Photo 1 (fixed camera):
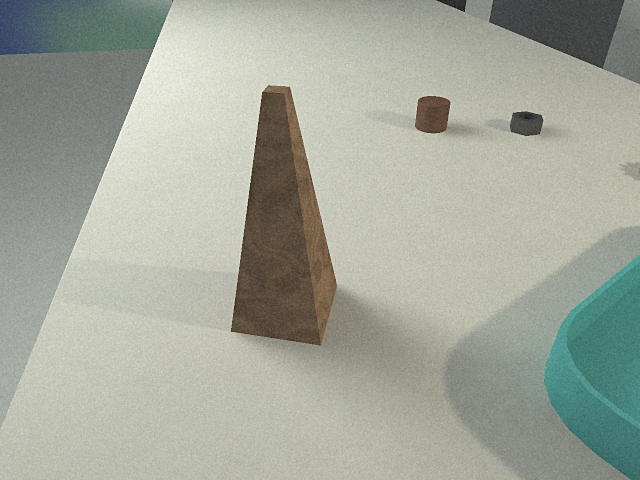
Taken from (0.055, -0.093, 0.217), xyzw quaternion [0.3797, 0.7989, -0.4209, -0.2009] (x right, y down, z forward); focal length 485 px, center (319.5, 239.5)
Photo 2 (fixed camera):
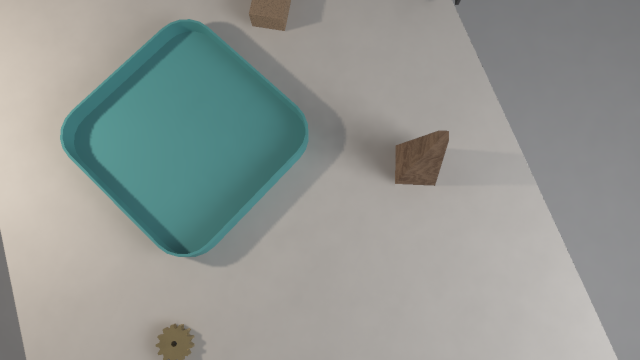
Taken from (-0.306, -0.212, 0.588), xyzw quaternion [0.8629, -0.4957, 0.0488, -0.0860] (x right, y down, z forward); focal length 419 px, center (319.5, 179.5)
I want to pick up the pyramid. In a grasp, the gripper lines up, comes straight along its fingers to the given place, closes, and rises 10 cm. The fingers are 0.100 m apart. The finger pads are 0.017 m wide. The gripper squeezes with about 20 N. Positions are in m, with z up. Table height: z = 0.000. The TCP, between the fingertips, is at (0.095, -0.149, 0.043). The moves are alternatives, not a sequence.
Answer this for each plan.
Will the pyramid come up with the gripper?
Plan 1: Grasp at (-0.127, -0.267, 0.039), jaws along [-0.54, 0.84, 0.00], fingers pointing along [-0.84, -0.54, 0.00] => Yes.
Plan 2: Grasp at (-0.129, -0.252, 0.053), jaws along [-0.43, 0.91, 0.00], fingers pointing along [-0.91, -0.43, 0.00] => Yes.
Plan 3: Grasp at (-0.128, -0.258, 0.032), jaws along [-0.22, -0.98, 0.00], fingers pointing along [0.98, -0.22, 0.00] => No.
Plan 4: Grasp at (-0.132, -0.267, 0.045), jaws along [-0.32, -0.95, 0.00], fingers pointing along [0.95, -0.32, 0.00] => No.
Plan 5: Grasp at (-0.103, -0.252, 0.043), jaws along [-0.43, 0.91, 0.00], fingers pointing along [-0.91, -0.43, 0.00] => Yes.
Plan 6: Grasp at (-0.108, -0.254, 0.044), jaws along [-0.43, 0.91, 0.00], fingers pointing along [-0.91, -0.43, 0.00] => Yes.
